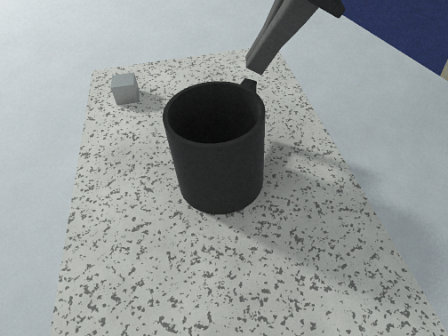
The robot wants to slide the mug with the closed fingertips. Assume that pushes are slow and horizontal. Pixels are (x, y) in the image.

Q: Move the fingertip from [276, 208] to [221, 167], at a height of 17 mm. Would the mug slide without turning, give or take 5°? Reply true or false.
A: false
